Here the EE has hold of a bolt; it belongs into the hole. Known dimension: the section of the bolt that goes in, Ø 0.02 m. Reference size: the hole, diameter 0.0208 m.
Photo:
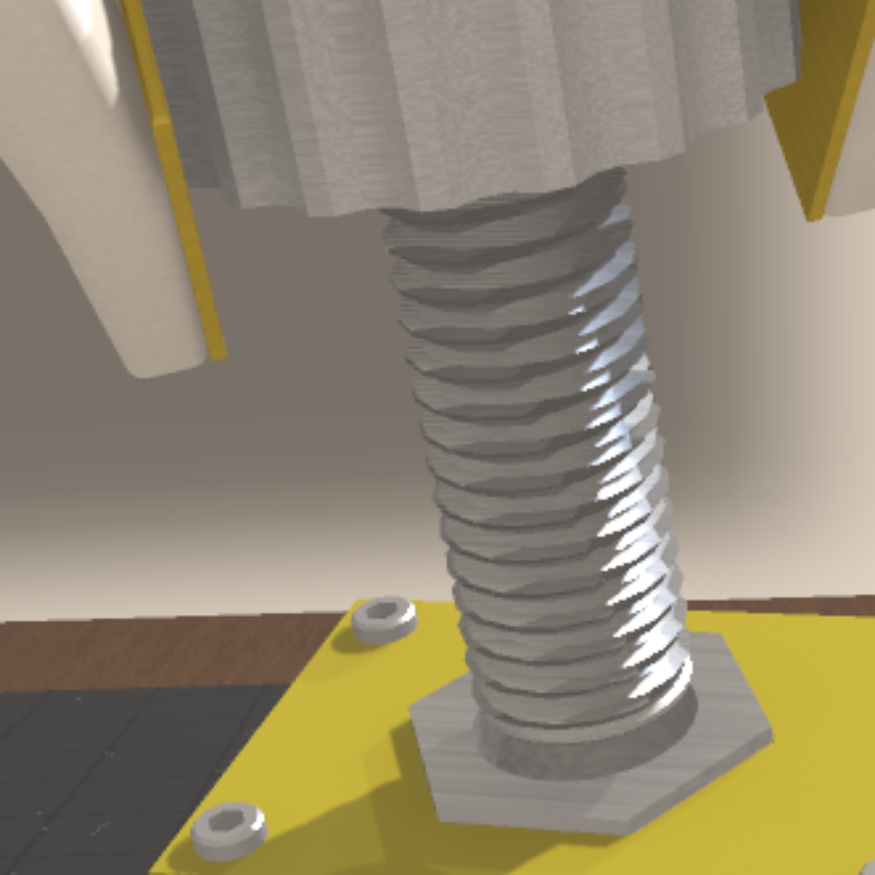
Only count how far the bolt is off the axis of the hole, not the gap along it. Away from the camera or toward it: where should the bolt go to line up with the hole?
Away from it
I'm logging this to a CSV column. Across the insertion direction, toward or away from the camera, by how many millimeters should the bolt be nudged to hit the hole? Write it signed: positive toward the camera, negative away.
-3.8
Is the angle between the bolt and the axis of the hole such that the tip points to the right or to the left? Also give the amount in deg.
0°
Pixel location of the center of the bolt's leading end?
(584, 687)
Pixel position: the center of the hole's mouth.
(584, 715)
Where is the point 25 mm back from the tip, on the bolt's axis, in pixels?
(541, 431)
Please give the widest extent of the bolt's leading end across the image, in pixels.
204
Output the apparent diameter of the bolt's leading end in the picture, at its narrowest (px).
106
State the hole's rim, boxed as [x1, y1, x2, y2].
[472, 655, 696, 781]
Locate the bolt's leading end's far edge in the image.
(576, 637)
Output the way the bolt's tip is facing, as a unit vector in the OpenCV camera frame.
[0.15, 0.83, 0.54]
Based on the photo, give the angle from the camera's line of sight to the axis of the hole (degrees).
58
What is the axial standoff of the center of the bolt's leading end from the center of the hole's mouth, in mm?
5.3
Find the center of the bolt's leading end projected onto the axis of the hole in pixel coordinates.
(575, 666)
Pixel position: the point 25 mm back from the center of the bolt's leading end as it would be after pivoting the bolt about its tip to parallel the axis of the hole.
(541, 431)
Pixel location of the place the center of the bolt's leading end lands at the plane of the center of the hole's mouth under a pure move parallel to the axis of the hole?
(593, 737)
